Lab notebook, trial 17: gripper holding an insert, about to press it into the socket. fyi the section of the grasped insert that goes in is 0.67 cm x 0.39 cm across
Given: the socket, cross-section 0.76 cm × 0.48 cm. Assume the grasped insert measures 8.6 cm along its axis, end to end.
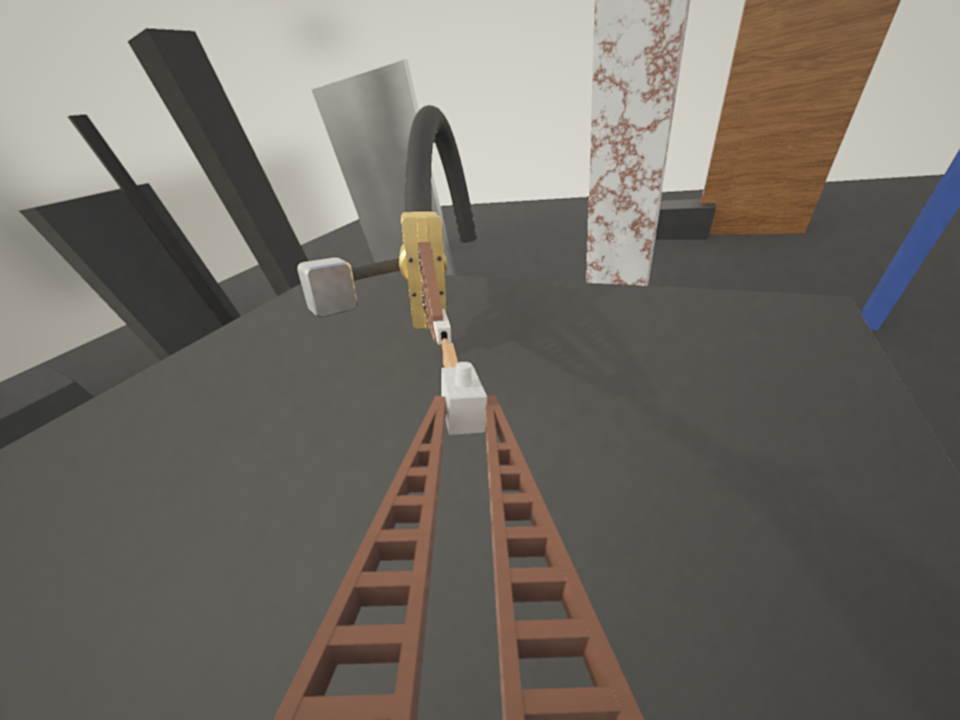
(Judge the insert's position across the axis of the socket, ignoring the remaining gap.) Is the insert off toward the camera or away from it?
away
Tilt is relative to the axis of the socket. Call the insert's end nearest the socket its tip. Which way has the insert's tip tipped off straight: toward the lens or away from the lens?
Away from the lens, by 7°.
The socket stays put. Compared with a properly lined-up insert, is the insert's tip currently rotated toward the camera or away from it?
The tip is rotated 7° away from the camera.
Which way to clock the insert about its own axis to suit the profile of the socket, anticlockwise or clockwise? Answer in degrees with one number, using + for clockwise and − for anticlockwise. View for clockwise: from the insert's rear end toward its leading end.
-4
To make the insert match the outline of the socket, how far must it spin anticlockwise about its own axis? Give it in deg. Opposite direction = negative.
4
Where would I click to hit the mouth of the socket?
(444, 335)
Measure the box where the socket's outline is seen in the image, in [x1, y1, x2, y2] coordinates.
[440, 330, 448, 341]
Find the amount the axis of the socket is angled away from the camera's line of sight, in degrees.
26
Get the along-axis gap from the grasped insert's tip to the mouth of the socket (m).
0.0033
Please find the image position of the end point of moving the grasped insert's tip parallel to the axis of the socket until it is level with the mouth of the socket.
(444, 341)
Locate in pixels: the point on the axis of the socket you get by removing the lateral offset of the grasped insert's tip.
(444, 338)
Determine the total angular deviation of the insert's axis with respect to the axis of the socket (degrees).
7
